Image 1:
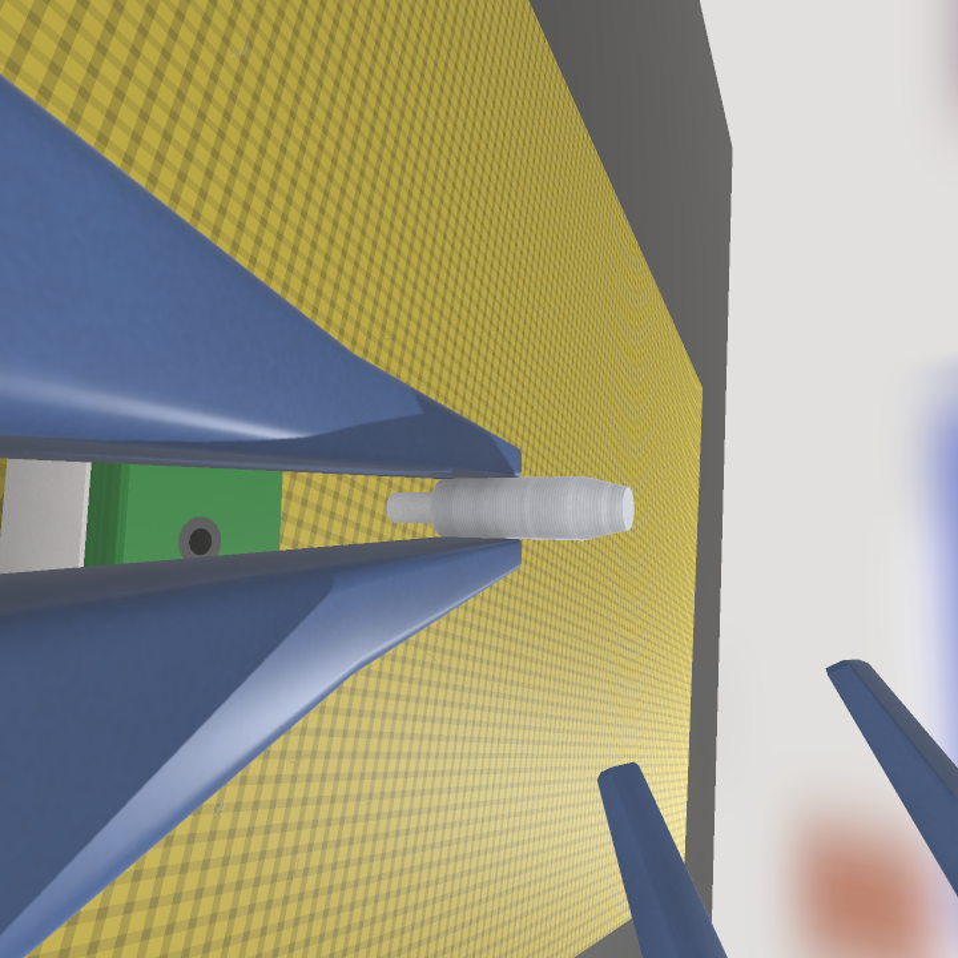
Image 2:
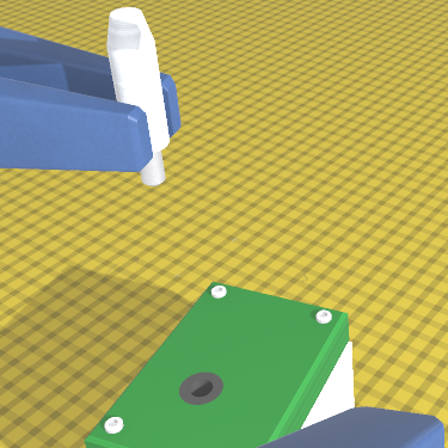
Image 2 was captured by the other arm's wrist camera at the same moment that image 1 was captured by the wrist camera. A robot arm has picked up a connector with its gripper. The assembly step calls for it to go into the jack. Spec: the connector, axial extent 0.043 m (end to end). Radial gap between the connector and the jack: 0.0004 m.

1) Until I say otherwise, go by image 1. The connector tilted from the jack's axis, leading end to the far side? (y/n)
No
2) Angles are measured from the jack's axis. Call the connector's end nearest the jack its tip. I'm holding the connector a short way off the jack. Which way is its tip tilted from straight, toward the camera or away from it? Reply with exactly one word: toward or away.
toward
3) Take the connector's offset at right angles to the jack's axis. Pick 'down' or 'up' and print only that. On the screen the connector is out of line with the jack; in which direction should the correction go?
down
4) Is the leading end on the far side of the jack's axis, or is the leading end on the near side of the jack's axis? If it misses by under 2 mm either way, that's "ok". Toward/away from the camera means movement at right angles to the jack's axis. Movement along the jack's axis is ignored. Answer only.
Near side
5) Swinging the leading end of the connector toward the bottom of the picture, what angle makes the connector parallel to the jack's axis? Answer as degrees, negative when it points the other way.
1
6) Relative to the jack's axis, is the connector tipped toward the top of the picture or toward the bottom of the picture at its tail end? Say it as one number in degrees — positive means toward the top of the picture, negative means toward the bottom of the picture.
-1
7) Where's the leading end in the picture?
[392, 507]
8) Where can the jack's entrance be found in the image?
[200, 541]
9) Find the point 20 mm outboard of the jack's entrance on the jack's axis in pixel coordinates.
[261, 542]
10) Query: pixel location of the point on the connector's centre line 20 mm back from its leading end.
[491, 507]
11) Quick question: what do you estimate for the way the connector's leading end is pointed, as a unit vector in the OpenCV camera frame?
[-0.88, 0.01, 0.47]
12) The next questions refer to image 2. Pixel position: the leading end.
[154, 181]
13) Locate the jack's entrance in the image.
[201, 388]
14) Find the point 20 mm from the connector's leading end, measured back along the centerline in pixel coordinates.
[141, 108]
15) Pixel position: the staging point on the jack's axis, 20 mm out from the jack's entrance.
[191, 333]
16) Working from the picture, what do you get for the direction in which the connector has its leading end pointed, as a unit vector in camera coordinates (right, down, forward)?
[-0.01, 0.83, 0.56]
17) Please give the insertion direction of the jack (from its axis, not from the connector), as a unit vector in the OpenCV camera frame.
[0.01, 0.84, 0.54]
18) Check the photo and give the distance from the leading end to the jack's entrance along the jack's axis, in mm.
60.7 mm
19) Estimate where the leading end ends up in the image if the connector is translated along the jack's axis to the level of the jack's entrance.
[188, 365]
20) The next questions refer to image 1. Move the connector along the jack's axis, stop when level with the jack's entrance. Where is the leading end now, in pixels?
[173, 512]
